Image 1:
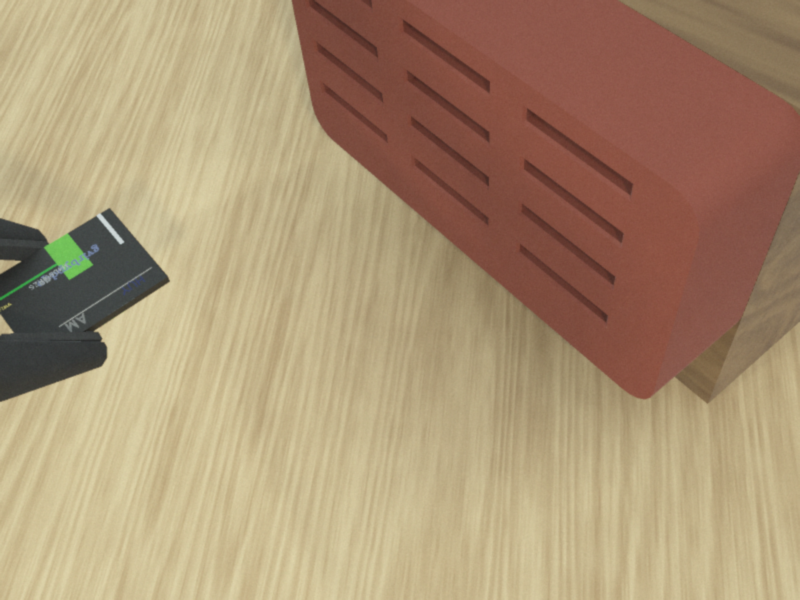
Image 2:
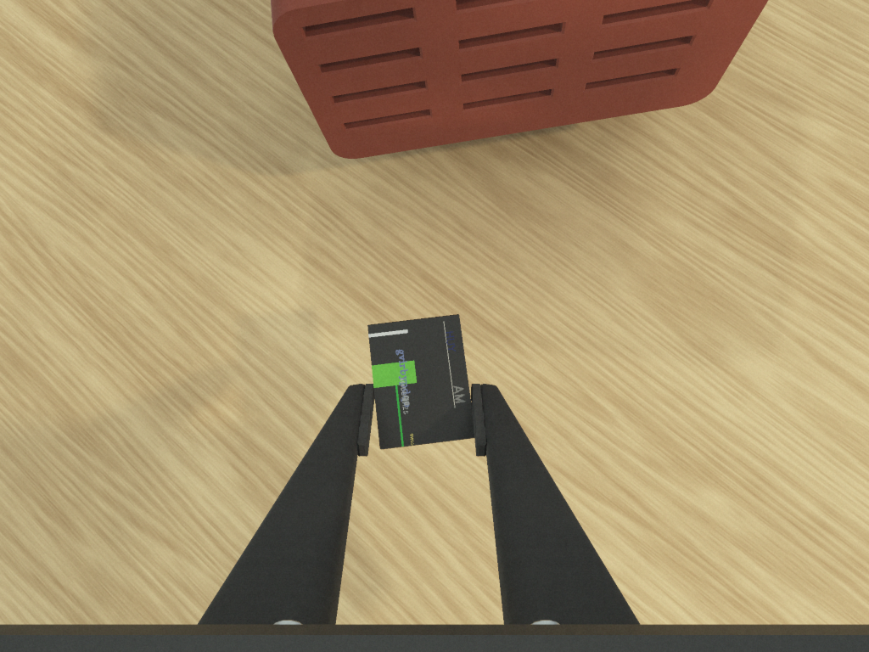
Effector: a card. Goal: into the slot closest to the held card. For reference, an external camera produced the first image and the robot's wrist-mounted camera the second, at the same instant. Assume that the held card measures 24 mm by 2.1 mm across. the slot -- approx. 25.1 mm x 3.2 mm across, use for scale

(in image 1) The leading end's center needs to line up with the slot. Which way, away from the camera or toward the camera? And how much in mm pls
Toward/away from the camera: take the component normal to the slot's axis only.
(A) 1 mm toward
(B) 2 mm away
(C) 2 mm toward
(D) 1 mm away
B
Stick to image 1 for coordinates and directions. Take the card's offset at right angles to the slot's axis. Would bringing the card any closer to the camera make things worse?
Yes
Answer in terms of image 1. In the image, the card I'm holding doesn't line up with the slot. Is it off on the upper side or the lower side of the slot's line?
upper
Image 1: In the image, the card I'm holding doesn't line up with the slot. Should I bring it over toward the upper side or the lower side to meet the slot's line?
lower
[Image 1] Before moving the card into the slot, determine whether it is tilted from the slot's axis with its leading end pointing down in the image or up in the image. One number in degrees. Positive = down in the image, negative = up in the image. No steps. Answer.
0
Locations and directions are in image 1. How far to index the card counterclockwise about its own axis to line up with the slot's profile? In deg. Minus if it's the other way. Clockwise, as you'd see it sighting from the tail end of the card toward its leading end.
5
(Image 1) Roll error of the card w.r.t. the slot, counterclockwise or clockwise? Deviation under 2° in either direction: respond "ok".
Clockwise
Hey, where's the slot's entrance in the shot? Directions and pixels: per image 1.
(353, 113)
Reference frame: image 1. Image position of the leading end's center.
(139, 243)
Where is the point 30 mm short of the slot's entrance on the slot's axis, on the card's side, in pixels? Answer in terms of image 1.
(252, 176)
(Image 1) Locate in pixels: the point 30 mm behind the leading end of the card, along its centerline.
(17, 320)
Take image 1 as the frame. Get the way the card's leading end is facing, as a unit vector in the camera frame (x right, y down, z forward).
[0.77, -0.56, 0.32]
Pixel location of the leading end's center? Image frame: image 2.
(413, 320)
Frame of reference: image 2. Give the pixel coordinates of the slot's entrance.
(387, 120)
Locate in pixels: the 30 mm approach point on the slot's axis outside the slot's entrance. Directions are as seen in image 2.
(398, 216)
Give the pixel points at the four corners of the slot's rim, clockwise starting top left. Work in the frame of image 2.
(343, 124), (429, 110), (430, 116), (346, 130)
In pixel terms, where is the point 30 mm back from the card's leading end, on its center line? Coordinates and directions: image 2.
(427, 435)
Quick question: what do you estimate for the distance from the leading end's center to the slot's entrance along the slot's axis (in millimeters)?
61 mm
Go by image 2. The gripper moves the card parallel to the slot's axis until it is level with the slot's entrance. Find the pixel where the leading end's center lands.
(389, 115)
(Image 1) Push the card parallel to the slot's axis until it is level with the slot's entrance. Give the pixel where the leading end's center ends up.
(354, 108)
